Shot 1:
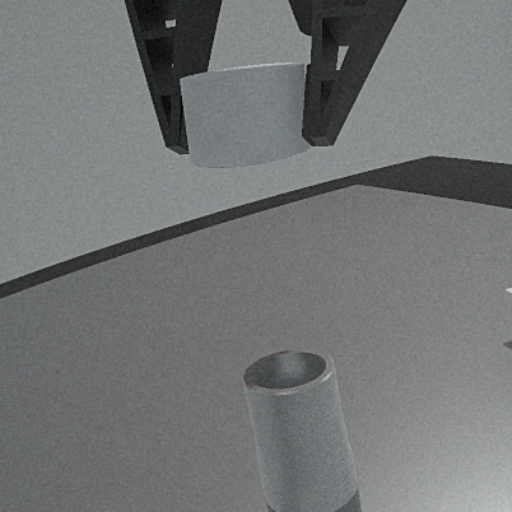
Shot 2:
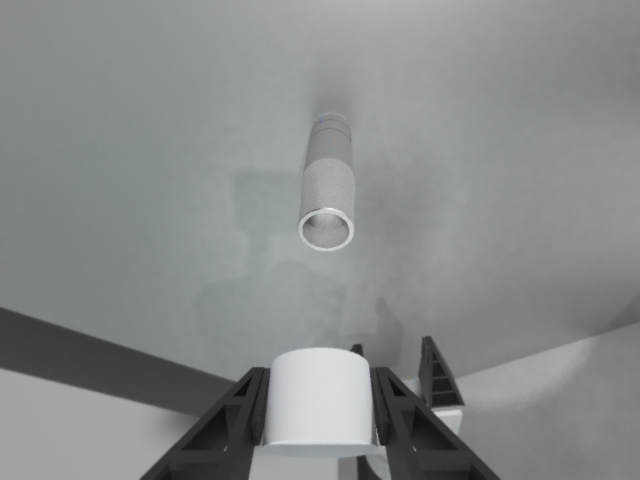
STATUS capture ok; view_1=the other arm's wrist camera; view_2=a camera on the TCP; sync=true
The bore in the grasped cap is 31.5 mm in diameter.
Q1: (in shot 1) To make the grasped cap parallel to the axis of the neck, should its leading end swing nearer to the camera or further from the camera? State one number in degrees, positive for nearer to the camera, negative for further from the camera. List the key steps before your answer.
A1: If it were straight, the grasped cap would be seen about 83° from end-on
It's seen about 79° from end-on
Its tail end leans 83 - 79 = 4° nearer to the camera, so its leading end points further from the camera
So: 4

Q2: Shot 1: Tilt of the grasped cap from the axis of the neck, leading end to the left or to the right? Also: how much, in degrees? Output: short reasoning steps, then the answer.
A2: Leading end at (250, 153)
20 mm back along its center line: (243, 83)
If it were straight, that would be at (241, 83)
The difference has a component of 2.0 px to the right
At about 3.63 px/mm, that's 2.0 / 3.63 = 0.6 mm
Its tail end leans asin(0.6 / 20) = 2° that way, so its leading end points to the left
So: left, 2 degrees
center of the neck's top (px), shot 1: (287, 369)
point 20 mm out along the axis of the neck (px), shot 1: (277, 312)
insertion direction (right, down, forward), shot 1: [0.09, 0.90, 0.43]
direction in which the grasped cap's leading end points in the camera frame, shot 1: [0.05, 0.87, 0.48]
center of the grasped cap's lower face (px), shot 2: (320, 367)
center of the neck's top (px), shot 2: (325, 231)
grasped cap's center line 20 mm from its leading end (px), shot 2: (320, 434)
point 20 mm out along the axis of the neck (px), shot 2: (324, 259)
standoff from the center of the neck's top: 70.1 mm
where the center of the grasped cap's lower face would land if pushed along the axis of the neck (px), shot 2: (326, 234)
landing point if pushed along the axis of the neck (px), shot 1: (286, 372)
